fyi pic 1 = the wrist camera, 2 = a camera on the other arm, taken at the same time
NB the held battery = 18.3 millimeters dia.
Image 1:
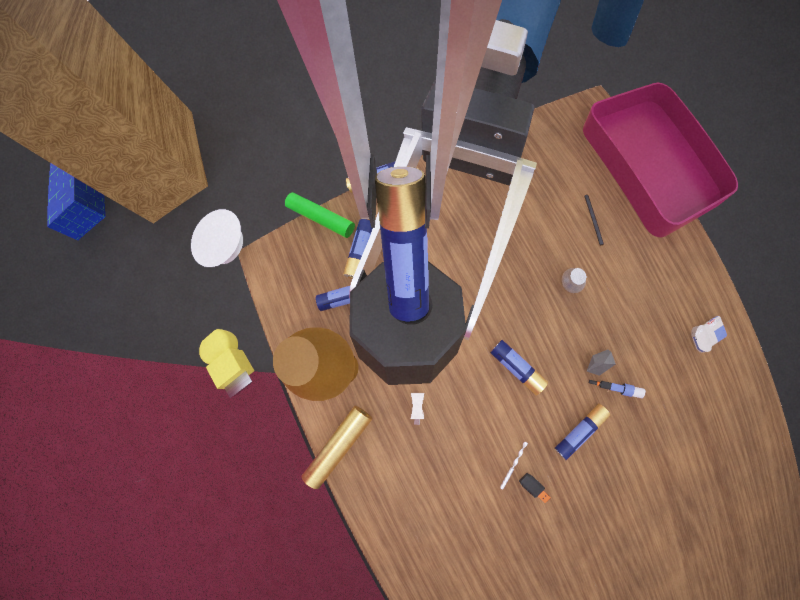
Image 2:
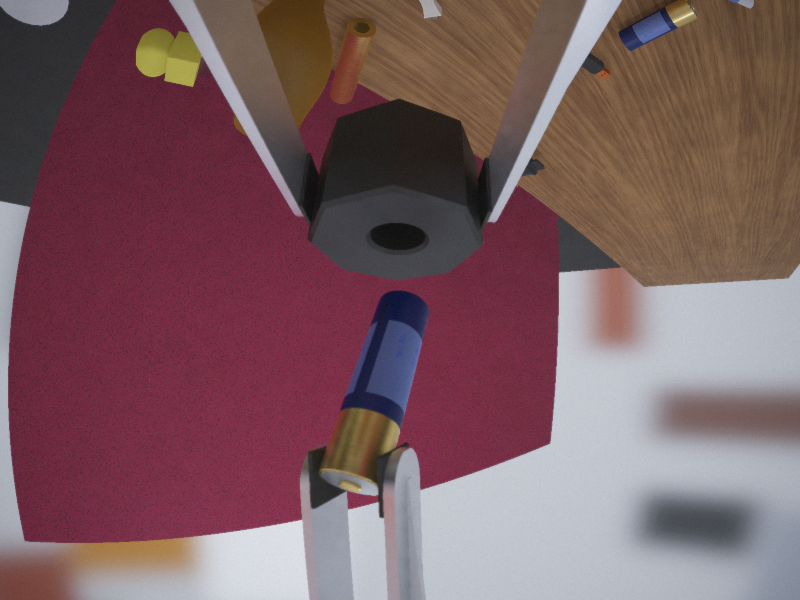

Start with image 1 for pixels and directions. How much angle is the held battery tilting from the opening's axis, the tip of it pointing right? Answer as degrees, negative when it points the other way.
+3

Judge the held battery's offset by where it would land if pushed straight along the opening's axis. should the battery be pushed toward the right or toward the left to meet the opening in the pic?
toward the right

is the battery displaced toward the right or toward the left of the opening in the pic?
toward the left

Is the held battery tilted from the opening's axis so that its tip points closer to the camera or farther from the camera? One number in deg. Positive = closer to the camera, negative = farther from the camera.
+24

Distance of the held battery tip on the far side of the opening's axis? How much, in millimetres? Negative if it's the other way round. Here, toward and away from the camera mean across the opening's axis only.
-11.4

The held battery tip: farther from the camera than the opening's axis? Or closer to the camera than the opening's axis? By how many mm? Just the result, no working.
closer, 11.4 mm
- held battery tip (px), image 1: [409, 308]
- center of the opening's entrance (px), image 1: [411, 304]
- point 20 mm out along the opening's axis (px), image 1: [411, 287]
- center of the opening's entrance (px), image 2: [397, 240]
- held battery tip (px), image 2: [403, 308]
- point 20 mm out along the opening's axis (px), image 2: [395, 292]
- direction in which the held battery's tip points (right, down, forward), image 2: [0.22, -0.71, 0.67]
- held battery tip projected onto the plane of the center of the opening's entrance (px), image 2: [405, 255]
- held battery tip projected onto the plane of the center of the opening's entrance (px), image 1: [409, 325]
